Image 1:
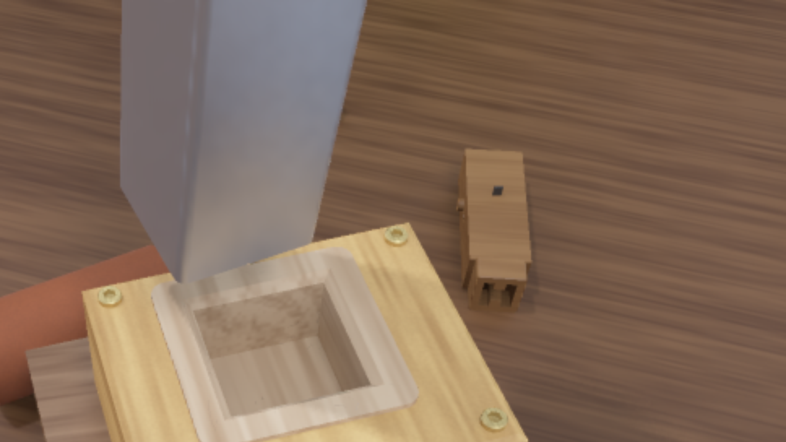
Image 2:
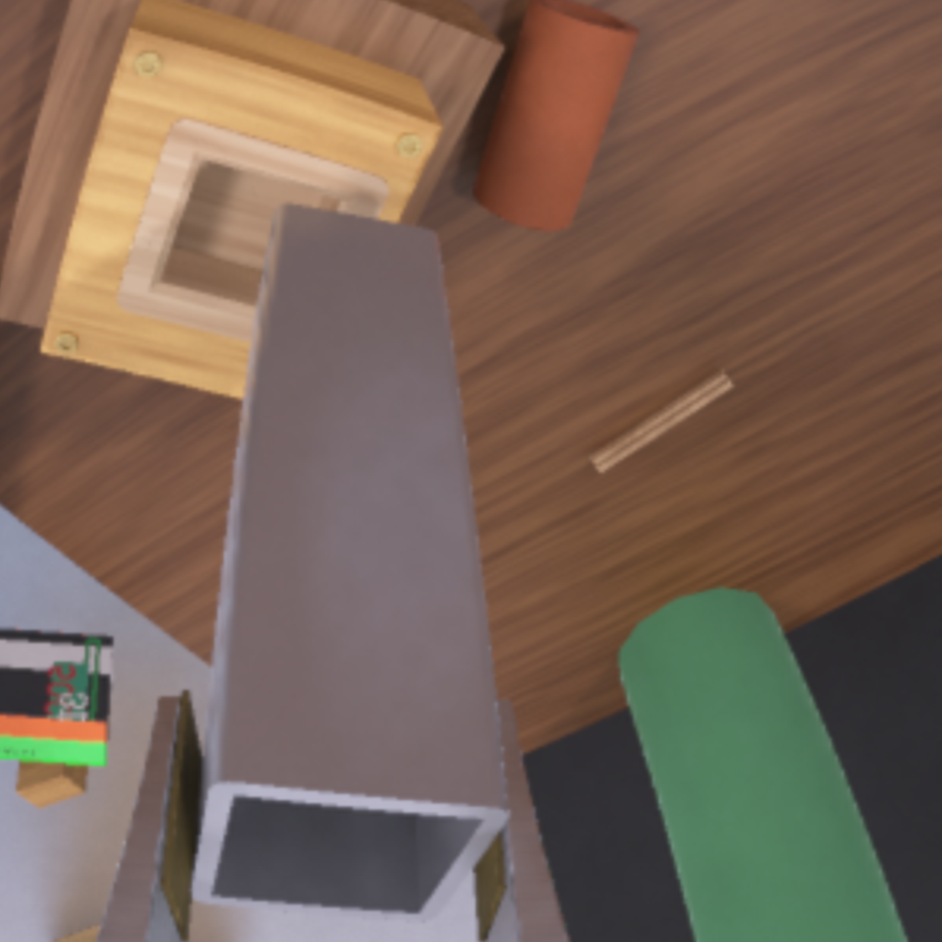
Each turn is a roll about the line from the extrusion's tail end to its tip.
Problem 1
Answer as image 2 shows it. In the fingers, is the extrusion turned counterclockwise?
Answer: No
